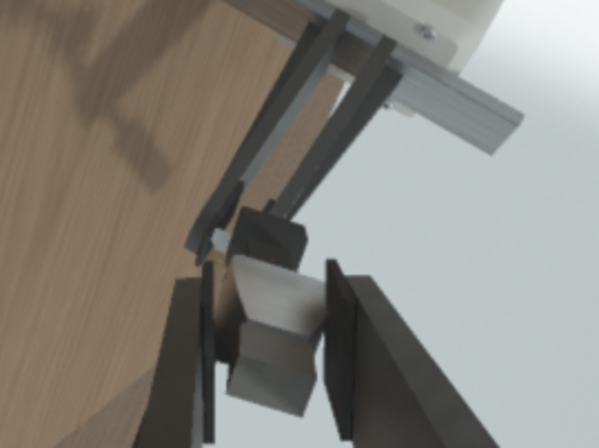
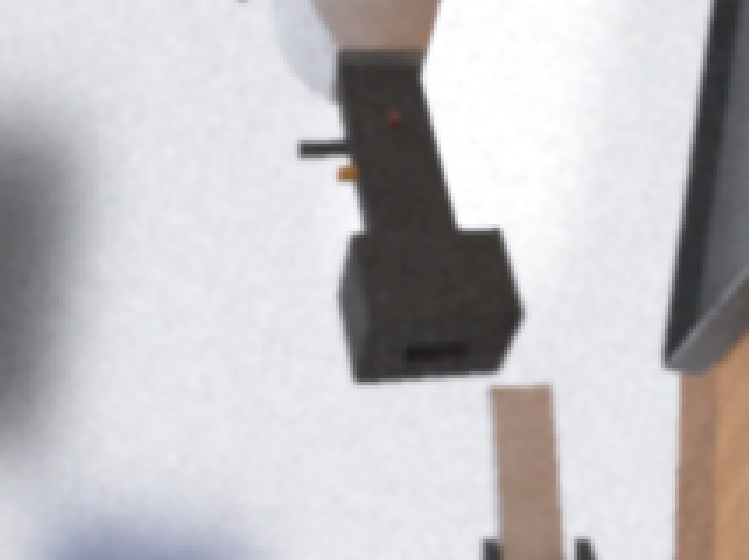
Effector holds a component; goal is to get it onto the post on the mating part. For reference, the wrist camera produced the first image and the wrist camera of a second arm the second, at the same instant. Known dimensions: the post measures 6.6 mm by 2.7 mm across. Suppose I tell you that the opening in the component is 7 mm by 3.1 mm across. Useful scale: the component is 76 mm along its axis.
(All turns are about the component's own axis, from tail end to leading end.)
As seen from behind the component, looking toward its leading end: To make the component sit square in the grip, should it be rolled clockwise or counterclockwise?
counterclockwise
